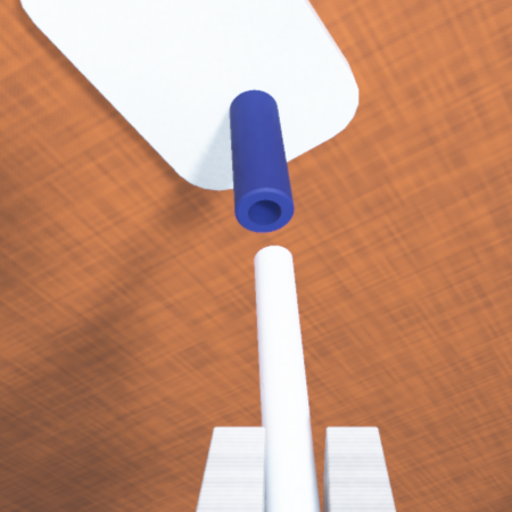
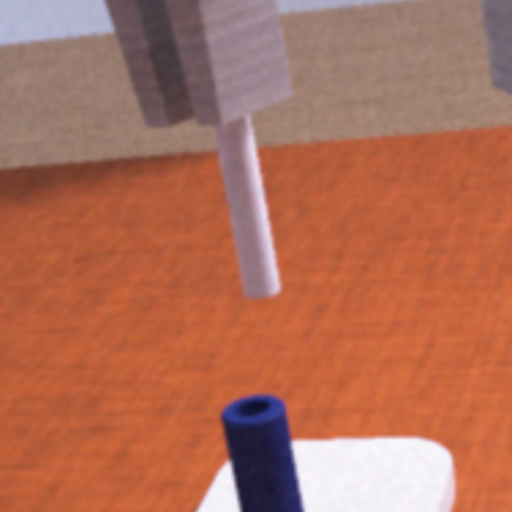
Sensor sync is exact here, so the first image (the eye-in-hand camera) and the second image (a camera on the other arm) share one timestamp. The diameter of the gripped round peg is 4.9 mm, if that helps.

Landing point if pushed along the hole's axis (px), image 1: [264, 184]
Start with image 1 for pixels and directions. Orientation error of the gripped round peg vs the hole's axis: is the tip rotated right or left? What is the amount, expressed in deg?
Right, 1°
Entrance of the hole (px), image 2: [252, 408]
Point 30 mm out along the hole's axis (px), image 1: [283, 383]
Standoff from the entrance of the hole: 15.2 mm
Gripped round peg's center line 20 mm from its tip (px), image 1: [283, 391]
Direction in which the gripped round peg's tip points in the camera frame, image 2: [0.17, 0.94, 0.29]
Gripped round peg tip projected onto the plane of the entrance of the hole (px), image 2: [280, 392]
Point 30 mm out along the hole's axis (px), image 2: [213, 206]
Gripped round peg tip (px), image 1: [273, 258]
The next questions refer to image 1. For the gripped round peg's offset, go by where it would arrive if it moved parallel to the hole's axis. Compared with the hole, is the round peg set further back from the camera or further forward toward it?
Further forward
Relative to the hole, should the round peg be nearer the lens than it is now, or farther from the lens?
Farther
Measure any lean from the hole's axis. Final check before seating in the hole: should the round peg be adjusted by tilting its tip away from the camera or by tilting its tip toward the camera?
It should be adjusted by tilting its tip 2° toward the camera.
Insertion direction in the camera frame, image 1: [-0.11, -0.60, 0.79]
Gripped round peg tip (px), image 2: [262, 293]
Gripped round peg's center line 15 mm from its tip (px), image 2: [243, 190]
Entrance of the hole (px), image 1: [264, 212]
